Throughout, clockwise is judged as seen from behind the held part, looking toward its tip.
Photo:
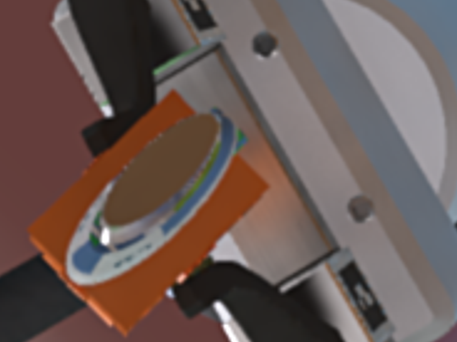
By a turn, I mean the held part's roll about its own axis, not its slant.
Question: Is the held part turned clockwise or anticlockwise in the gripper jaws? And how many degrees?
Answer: clockwise, 14 degrees
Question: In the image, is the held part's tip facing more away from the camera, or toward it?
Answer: toward
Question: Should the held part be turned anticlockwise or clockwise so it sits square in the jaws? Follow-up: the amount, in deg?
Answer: anticlockwise, 14 degrees
